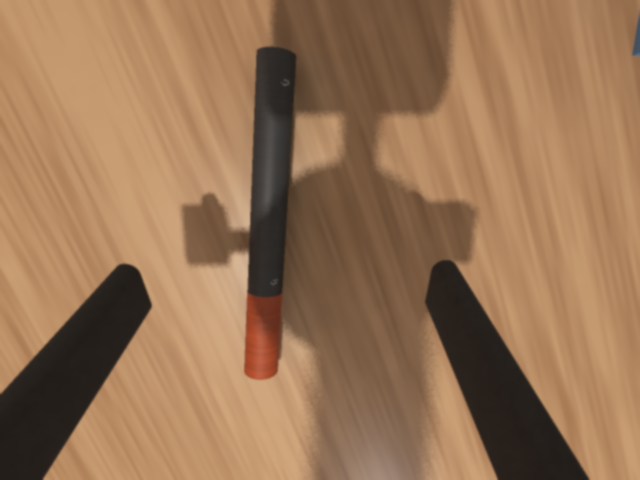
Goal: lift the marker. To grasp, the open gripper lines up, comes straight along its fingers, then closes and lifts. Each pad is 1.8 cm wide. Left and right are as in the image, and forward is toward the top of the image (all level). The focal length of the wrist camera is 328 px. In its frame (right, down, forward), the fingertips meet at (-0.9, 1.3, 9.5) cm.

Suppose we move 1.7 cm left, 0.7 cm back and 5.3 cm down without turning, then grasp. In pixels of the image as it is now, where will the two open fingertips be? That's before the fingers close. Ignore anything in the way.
(173, 263) and (351, 260)

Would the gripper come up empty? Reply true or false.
false
